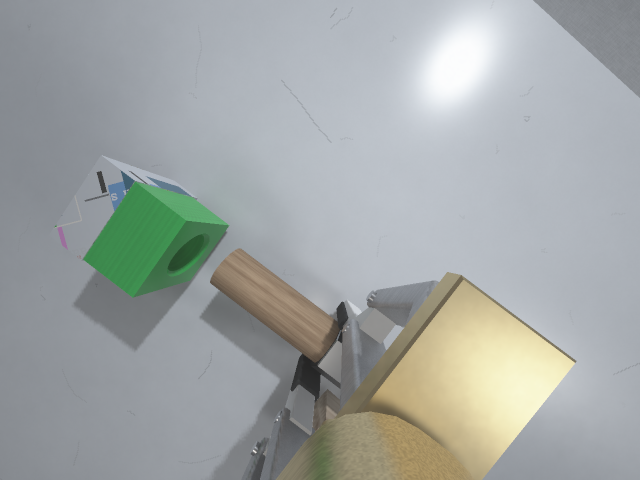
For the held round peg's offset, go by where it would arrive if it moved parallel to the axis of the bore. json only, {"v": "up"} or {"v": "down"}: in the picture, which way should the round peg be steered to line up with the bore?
{"v": "down"}
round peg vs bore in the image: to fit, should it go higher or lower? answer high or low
low
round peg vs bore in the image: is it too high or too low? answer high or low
high
